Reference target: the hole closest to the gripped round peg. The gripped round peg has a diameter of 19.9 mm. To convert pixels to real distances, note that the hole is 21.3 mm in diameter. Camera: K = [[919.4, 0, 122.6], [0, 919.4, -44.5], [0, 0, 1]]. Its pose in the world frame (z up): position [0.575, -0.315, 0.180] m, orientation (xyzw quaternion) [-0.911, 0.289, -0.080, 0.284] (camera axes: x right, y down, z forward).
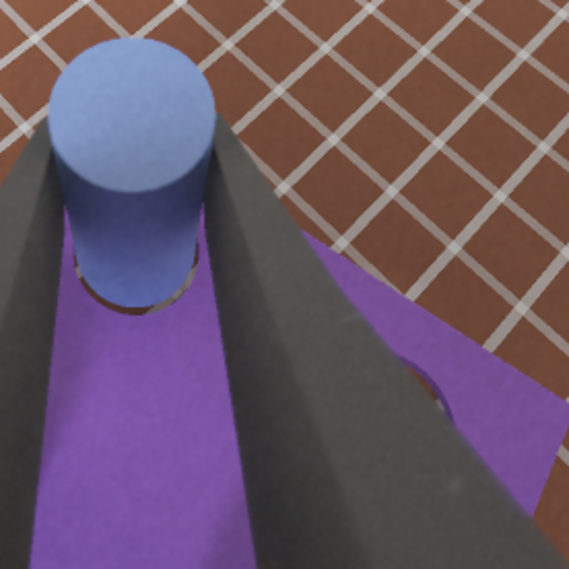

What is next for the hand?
It's lined up and straight, so slide it straight in.

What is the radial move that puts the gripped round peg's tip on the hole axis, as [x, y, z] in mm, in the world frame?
[0.1, 0.0, 0.0]

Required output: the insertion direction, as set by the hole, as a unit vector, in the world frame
[0.00, 0.00, -1.00]

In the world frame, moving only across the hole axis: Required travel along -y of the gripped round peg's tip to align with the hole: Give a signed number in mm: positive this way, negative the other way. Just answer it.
0.0
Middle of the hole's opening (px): (135, 249)
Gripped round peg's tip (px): (135, 245)
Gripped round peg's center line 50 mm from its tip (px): (131, 120)
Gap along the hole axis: 2.5 mm
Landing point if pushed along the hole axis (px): (135, 249)
